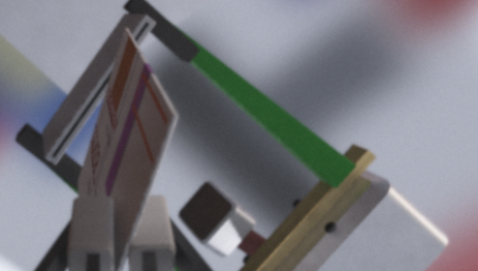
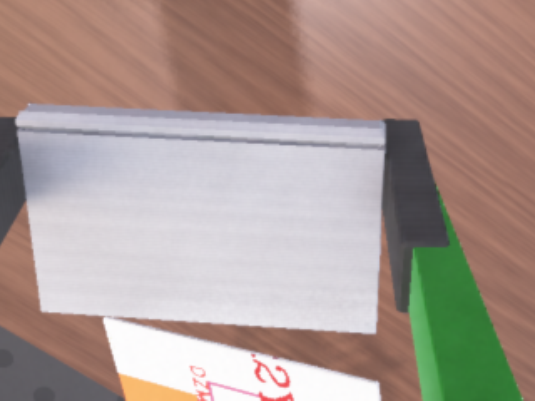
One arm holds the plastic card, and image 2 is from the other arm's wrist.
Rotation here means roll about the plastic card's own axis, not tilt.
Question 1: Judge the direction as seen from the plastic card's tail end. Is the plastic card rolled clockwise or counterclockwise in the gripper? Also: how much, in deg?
clockwise, 19 degrees
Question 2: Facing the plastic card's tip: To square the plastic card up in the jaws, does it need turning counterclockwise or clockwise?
clockwise
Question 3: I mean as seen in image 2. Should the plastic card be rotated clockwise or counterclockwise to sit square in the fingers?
clockwise
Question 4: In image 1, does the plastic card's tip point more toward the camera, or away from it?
away
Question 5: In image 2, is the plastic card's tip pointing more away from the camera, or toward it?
toward
